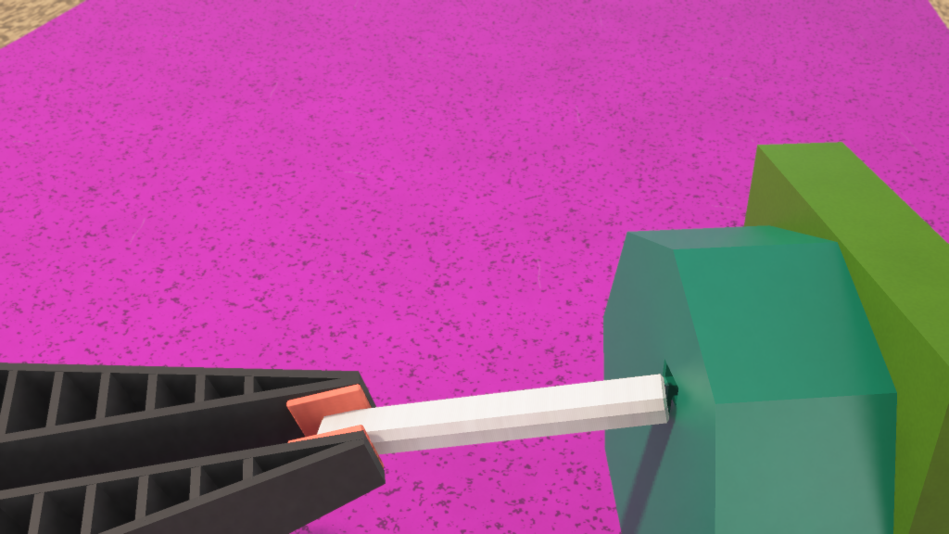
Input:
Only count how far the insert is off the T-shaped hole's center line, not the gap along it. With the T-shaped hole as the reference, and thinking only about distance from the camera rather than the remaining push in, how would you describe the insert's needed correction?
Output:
Further from the camera

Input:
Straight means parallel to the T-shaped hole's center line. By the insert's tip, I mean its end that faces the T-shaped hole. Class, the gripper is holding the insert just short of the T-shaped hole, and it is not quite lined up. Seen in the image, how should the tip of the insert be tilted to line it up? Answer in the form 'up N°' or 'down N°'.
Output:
down 3°

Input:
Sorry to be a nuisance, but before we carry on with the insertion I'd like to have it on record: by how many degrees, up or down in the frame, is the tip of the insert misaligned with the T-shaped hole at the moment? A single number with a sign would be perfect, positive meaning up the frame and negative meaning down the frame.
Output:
+3°

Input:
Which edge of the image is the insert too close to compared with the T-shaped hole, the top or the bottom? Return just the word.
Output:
bottom

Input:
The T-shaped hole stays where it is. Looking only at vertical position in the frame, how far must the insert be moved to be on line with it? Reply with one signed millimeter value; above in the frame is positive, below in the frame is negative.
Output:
+1.9 mm

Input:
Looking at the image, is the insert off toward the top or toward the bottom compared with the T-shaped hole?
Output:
It's off toward the bottom of the image.

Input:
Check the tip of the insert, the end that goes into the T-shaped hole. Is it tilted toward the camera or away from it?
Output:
Toward the camera
